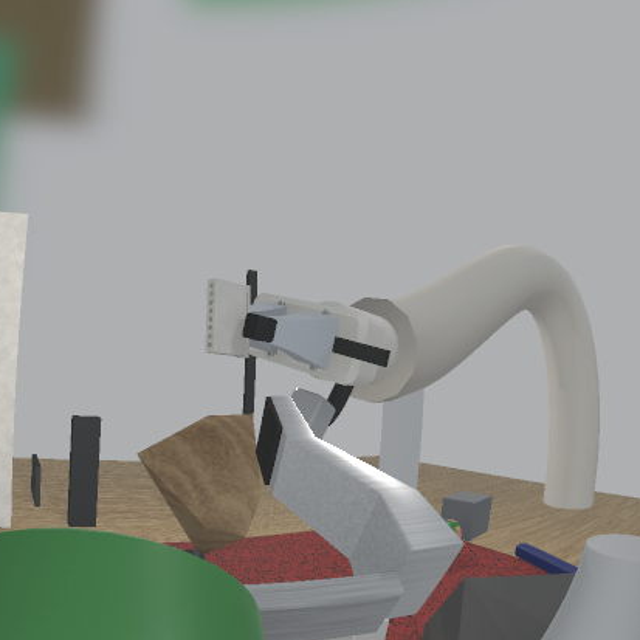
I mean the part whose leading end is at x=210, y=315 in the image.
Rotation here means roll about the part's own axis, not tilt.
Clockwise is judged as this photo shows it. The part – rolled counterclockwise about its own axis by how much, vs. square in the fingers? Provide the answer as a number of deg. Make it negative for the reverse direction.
+14
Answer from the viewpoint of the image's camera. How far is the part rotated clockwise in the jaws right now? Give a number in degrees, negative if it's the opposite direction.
-14
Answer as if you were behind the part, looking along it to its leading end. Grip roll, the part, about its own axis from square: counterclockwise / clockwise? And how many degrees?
14° clockwise
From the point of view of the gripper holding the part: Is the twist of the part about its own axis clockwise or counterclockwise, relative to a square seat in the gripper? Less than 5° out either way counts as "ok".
Clockwise
